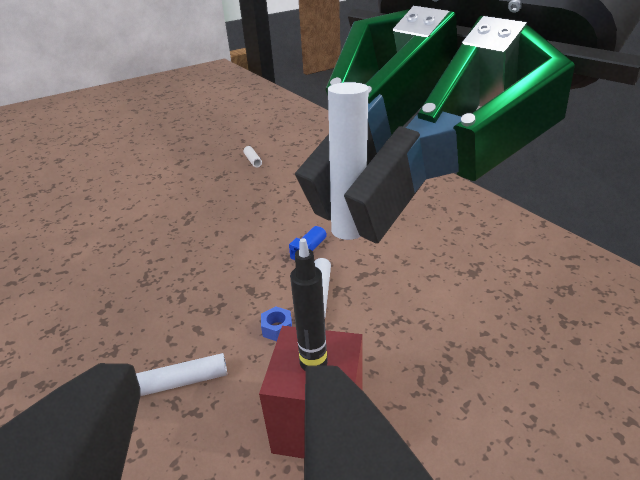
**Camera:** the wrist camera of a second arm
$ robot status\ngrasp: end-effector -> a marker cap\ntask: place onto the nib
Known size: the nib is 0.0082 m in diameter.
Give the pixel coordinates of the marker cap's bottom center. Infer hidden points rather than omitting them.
(348, 230)

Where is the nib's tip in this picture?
(302, 240)

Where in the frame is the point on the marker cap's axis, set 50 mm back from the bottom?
(348, 103)

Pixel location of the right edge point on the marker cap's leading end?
(365, 230)

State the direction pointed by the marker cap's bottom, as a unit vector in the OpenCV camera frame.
[0.04, 0.83, 0.56]

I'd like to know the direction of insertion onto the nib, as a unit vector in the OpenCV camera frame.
[0.05, 0.81, 0.59]

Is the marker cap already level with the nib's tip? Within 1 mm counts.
yes

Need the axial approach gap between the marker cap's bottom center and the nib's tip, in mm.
0 mm

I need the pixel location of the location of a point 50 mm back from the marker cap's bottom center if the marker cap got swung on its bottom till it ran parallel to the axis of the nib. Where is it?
(346, 105)

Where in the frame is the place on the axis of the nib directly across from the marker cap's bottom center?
(302, 239)

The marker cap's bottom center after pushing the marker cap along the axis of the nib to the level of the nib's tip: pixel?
(348, 231)

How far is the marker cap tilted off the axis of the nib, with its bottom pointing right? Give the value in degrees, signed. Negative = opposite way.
-1

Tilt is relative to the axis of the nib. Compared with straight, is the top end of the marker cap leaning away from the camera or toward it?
Away

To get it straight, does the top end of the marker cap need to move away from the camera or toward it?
Toward

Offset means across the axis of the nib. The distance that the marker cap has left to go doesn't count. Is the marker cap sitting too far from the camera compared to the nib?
Yes

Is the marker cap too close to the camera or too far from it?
Too far
